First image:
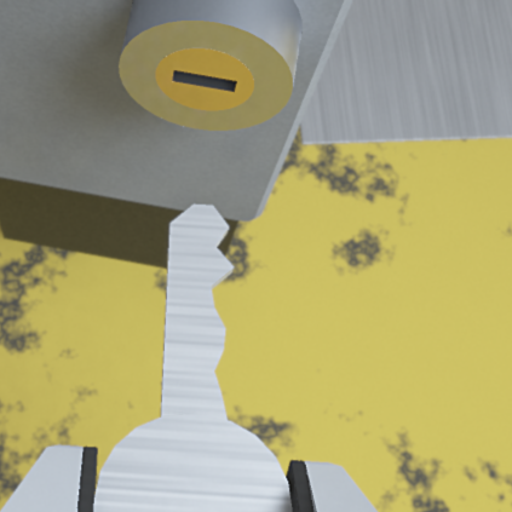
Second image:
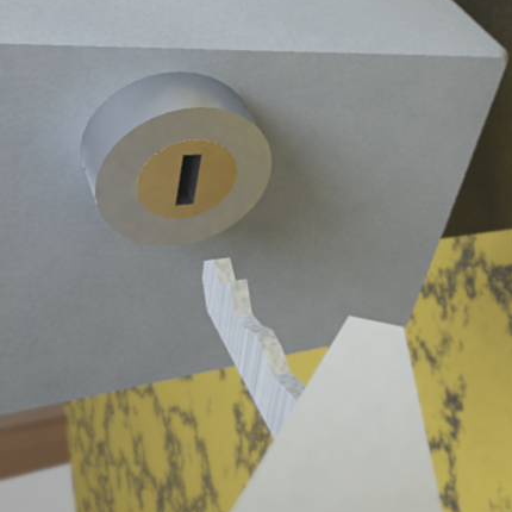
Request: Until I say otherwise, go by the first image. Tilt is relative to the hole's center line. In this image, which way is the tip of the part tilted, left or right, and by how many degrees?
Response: Left, 8 degrees

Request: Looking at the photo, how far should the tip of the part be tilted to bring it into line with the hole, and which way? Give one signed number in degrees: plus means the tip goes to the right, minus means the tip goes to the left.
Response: 8°

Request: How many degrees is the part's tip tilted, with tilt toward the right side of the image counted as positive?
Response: -8°

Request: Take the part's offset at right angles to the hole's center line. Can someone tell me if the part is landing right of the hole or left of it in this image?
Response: It's landing right of it.

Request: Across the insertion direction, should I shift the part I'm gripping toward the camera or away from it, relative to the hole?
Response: I should shift it away from the camera.

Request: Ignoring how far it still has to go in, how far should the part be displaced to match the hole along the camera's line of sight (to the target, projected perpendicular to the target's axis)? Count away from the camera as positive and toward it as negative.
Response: +4 mm

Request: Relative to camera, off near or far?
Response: Near
